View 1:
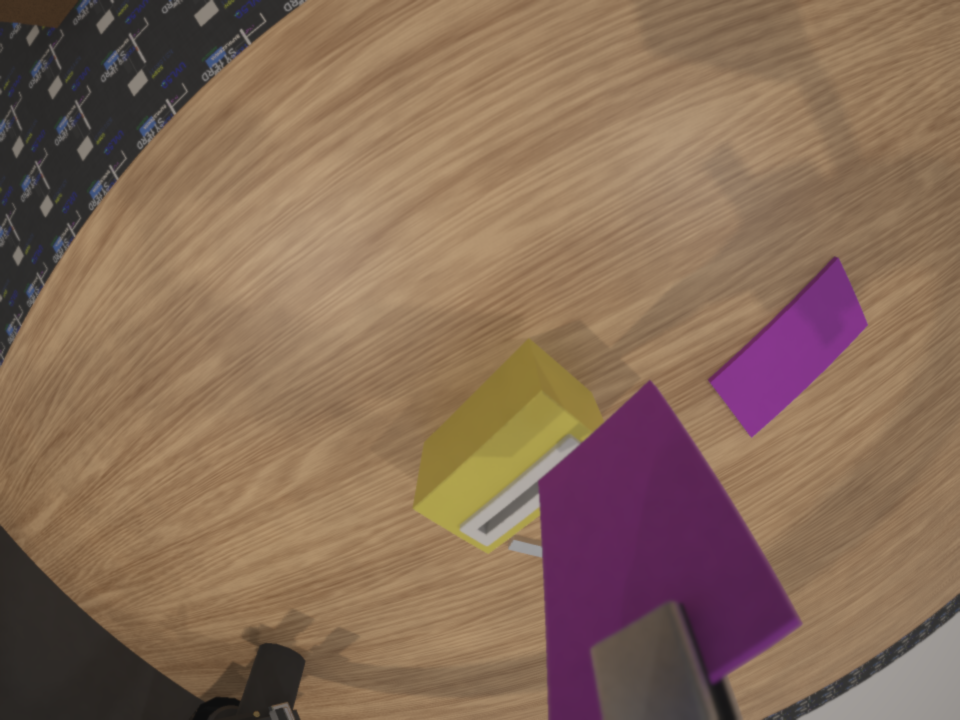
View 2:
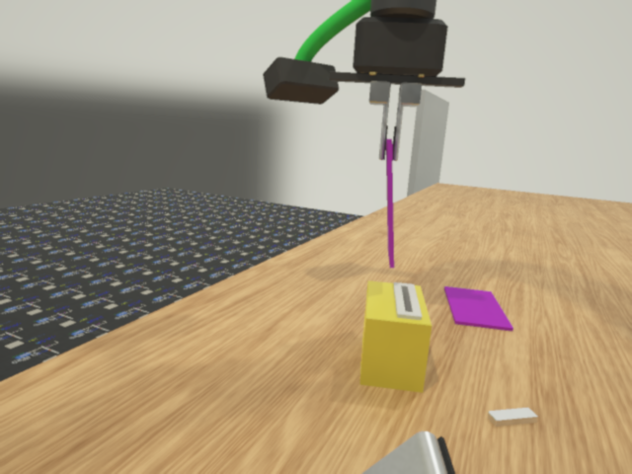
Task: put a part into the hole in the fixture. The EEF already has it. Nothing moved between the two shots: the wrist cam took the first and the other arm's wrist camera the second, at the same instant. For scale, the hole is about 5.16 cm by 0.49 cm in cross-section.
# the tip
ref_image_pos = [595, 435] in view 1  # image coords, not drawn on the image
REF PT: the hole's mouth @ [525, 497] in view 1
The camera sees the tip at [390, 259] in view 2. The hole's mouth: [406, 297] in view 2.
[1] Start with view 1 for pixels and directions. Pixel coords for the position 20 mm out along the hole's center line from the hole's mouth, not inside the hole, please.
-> [529, 534]
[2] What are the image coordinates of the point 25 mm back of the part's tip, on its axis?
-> [608, 478]
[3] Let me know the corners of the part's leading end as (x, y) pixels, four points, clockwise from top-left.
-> [537, 479], [649, 379], [656, 386], [545, 485]
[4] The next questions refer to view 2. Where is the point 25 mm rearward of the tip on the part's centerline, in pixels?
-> [390, 229]
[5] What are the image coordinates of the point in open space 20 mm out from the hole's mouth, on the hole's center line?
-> [409, 271]
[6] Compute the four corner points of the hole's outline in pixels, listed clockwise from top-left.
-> [401, 285], [407, 285], [413, 312], [405, 311]
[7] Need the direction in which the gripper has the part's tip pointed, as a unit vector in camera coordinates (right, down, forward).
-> [0.05, 0.98, 0.20]
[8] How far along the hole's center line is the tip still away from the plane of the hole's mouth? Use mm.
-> 14.8 mm
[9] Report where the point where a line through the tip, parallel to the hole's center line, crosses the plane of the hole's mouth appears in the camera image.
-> [389, 277]
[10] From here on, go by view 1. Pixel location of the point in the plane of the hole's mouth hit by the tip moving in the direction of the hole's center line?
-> [586, 411]
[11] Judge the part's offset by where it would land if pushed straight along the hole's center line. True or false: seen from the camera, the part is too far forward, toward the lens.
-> True
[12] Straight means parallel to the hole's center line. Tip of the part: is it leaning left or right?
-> Right.
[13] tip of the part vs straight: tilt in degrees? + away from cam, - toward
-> +6.3°
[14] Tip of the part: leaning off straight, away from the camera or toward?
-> Away
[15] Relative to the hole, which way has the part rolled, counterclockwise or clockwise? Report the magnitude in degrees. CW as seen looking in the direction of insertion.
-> 0.0°
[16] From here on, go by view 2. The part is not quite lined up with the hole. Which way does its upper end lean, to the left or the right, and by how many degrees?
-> To the left, 6.8°
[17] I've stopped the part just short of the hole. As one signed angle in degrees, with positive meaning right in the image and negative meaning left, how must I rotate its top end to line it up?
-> 6.8°
